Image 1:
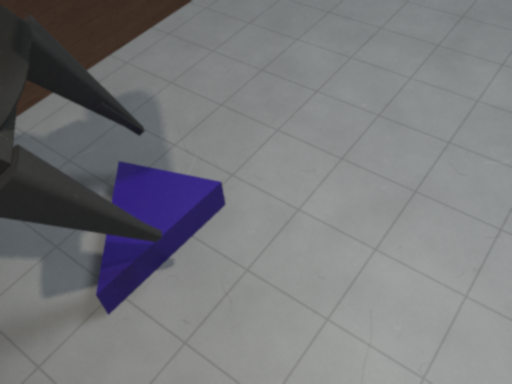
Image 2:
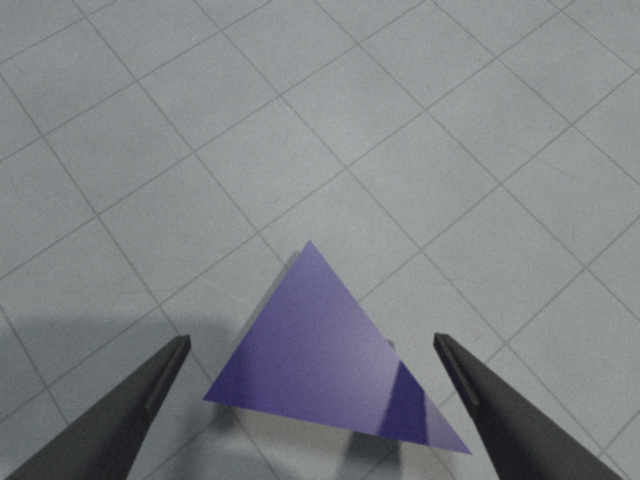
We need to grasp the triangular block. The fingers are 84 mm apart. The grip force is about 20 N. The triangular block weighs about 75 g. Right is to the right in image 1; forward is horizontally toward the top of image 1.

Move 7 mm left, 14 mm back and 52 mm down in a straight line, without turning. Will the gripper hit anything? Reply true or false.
true
